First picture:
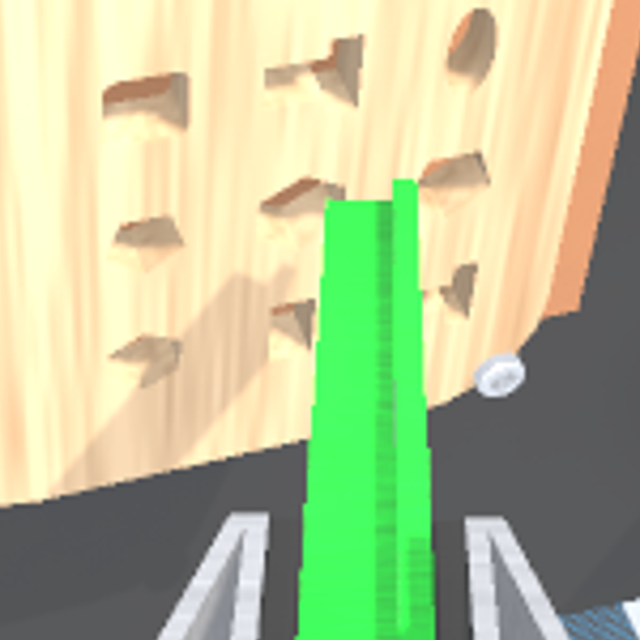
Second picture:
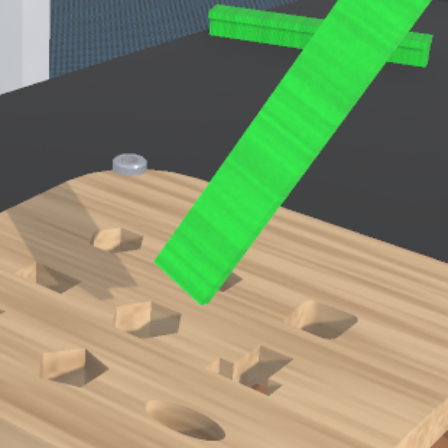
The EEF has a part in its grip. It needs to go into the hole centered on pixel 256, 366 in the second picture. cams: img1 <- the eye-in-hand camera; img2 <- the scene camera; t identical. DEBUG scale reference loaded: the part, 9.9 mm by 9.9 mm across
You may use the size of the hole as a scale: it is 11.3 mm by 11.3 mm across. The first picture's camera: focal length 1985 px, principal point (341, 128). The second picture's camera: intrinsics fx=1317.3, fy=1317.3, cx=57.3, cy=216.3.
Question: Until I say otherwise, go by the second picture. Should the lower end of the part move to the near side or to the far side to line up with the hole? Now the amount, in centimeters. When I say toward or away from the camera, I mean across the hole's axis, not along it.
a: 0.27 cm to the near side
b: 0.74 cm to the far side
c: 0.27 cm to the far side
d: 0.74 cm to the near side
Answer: a
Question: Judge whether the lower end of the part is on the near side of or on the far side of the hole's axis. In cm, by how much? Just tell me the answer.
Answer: 0.27 cm to the far side
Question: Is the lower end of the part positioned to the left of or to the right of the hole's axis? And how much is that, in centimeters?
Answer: 1.08 cm left
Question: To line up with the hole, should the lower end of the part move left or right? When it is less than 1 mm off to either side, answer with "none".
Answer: Right
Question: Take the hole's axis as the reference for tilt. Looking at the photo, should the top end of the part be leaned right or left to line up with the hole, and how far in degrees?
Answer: Left, 30°
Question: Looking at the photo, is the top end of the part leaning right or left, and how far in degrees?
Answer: Right, 30°
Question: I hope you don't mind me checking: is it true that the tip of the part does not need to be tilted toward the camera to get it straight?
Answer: Yes
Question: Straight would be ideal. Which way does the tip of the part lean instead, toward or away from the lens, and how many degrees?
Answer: Toward the lens, 7°
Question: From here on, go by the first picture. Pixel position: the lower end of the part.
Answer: (370, 219)
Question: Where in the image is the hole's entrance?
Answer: (312, 81)
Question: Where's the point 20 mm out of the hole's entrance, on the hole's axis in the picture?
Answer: (374, 207)
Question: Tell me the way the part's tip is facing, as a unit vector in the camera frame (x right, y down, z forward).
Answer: [0.02, -0.37, 0.93]
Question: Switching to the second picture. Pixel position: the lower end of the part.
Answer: (191, 281)
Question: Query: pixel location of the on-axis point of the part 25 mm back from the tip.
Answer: (288, 148)
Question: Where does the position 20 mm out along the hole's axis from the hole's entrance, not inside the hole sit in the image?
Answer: (268, 249)
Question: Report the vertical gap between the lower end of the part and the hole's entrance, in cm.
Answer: 1.22
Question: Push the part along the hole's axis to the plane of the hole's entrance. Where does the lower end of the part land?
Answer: (187, 350)
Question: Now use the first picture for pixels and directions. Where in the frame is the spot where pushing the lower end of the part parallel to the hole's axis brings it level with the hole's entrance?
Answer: (334, 145)
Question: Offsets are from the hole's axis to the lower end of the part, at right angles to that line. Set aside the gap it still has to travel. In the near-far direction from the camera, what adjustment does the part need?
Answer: Move it nearer the camera.
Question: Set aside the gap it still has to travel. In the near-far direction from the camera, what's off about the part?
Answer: It's too far from the camera.
